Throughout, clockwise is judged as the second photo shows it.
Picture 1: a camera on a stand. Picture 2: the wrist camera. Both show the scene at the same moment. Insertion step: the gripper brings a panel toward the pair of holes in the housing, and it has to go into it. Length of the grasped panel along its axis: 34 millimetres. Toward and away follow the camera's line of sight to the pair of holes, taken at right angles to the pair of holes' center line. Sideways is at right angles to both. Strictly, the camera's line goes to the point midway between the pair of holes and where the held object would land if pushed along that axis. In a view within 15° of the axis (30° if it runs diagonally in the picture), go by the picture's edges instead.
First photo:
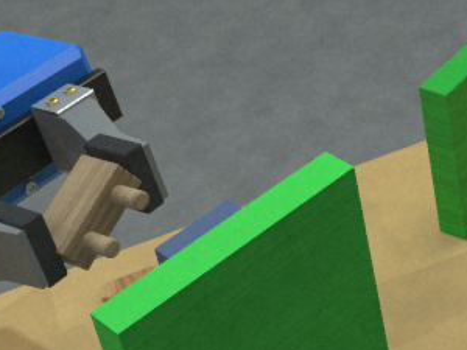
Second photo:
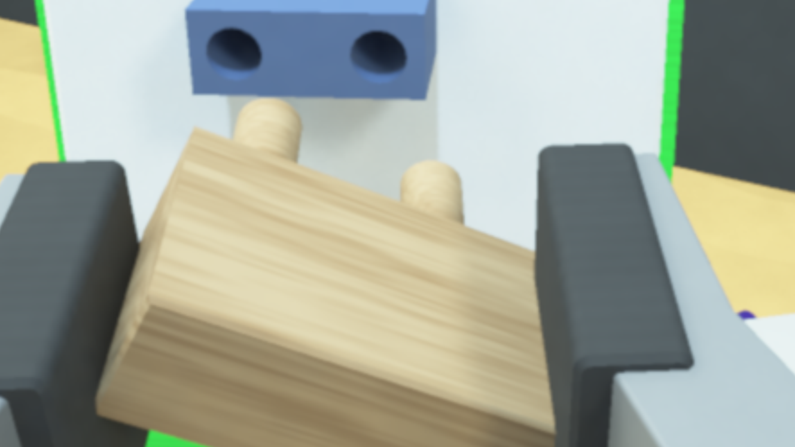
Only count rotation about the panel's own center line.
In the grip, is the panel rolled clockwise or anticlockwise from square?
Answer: Clockwise

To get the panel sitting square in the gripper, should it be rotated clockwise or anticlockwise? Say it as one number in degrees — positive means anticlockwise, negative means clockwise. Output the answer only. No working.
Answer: 28
